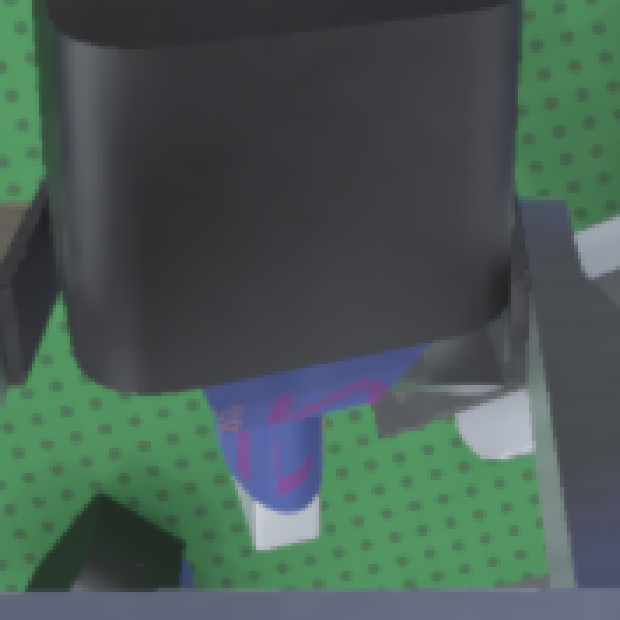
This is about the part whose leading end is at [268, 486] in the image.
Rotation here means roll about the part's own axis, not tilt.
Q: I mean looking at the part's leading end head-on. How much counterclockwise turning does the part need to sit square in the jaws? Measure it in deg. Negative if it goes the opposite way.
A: 19.1

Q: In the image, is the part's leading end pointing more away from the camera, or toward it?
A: away
